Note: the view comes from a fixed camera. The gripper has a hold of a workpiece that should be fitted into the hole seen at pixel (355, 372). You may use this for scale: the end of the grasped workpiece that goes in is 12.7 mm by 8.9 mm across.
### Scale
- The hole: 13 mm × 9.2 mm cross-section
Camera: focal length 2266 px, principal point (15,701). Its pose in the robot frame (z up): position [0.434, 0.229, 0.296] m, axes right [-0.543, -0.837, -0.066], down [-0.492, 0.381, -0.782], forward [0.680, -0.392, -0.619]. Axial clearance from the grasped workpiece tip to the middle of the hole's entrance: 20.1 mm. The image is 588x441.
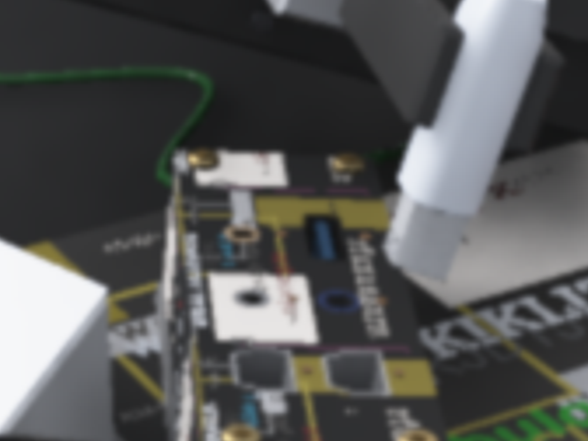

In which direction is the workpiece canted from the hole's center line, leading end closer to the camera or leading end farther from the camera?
Closer
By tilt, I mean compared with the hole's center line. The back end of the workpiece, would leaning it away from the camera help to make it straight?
No
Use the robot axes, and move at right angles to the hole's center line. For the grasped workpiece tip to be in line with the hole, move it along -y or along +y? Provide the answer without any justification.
+y
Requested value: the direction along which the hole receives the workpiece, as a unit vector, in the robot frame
[0.05, 0.08, -1.00]
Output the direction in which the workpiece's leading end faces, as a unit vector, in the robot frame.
[0.04, 0.36, -0.93]
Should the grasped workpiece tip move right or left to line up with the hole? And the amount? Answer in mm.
6.8 mm left
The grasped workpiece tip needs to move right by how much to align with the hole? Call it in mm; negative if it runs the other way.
-6.8
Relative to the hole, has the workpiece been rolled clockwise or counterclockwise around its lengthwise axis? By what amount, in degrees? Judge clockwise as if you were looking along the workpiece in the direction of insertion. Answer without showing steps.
0 deg
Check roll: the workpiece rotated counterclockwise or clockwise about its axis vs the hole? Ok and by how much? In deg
0 deg
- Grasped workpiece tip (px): (413,263)
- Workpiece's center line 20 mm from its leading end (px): (455,146)
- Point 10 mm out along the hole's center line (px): (362,320)
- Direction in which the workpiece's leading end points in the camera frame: [-0.26, 0.85, 0.46]
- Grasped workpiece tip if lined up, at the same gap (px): (370,265)
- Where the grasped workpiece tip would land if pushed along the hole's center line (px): (396,370)
